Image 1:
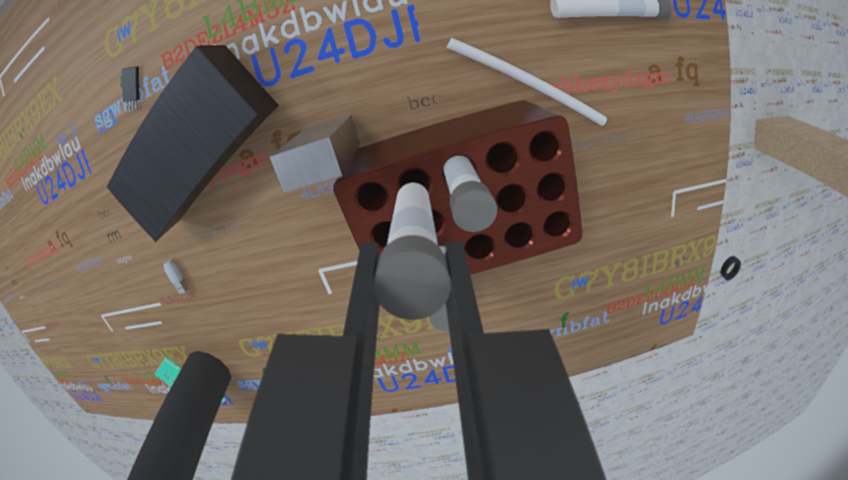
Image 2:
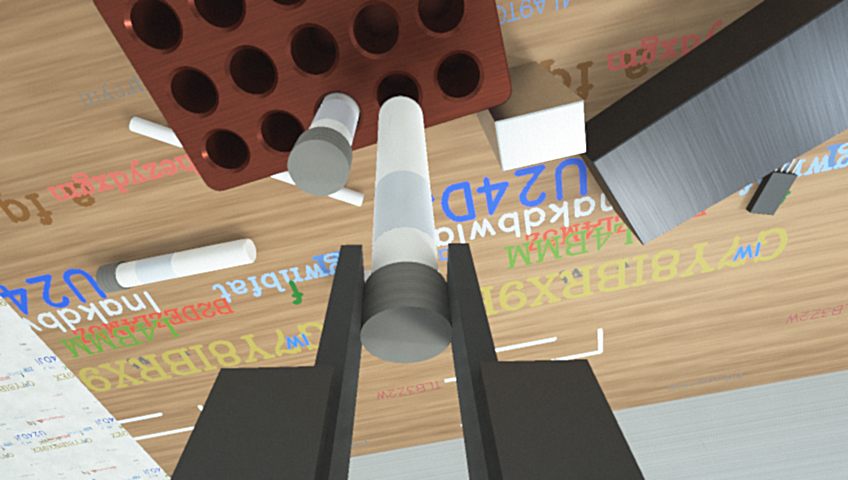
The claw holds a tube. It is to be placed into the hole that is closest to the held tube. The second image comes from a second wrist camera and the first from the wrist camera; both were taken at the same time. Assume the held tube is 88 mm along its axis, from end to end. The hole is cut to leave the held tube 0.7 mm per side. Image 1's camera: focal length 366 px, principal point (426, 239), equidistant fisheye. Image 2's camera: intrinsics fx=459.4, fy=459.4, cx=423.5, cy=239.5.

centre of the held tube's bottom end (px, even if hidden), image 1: (413, 198)
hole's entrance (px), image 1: (414, 184)
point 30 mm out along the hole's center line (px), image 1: (415, 208)
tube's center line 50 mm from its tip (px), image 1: (412, 233)
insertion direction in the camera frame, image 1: [-0.04, -0.47, 0.88]
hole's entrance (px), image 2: (397, 96)
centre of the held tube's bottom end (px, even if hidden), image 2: (400, 116)
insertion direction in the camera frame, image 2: [-0.04, -0.53, 0.85]
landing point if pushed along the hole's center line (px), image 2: (400, 99)
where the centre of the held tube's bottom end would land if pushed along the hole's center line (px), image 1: (412, 183)
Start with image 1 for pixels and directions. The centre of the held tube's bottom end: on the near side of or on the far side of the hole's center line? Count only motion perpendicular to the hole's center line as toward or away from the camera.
near side
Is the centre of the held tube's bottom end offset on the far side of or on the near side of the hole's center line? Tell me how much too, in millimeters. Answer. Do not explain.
near side, 1 mm
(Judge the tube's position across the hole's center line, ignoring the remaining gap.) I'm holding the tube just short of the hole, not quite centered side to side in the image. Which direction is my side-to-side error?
Leftward.
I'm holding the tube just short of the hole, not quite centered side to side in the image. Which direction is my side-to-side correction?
Rightward.
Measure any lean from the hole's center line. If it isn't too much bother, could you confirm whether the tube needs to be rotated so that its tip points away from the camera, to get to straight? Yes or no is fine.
No
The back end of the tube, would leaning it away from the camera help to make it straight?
Yes
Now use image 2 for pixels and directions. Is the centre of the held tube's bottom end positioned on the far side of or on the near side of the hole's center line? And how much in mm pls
far side, 1 mm
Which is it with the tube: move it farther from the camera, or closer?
Move it closer to the camera, 1 mm.
